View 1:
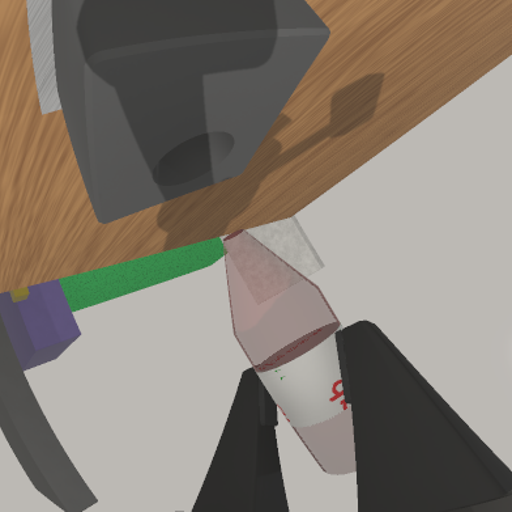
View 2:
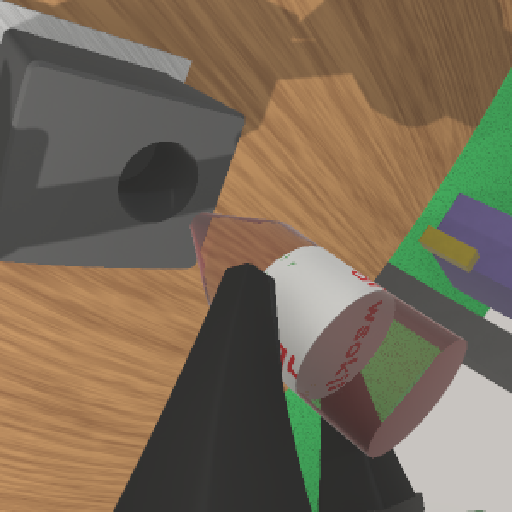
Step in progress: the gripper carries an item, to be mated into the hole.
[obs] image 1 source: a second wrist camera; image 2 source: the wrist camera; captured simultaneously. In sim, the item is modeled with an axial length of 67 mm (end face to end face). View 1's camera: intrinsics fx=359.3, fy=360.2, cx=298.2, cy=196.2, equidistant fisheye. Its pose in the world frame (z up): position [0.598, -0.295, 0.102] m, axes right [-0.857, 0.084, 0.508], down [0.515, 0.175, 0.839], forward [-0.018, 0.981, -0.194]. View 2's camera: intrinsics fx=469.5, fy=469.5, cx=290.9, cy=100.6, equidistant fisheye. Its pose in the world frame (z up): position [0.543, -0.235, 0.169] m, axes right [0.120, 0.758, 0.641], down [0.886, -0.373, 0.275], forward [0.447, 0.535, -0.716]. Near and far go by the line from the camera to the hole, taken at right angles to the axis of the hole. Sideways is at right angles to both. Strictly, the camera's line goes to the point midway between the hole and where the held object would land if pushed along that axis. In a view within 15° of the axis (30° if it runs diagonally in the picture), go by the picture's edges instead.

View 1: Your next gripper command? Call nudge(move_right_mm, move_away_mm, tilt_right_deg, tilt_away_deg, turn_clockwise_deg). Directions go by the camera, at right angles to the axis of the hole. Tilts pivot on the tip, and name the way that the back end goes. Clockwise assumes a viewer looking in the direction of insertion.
nudge(0.0, 0.1, 0, 0, 0)
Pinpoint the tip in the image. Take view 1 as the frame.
[233, 235]
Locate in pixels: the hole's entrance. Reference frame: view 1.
[194, 160]
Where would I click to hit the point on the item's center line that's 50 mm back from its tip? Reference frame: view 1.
[330, 399]
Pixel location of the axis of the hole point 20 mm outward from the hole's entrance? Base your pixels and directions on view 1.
[226, 222]
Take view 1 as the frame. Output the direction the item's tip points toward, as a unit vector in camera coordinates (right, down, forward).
[-0.50, -0.84, 0.19]
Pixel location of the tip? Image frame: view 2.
[201, 223]
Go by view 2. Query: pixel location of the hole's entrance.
[159, 183]
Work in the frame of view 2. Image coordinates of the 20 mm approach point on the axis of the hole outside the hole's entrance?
[193, 216]
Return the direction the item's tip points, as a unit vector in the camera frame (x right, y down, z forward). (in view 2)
[-0.64, -0.28, 0.71]
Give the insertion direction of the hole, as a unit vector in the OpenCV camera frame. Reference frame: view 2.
[-0.64, -0.27, 0.72]
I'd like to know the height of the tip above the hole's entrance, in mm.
23.9 mm
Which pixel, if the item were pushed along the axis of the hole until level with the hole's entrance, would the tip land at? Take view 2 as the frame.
[159, 183]
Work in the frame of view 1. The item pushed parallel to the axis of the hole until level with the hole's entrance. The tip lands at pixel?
[193, 160]
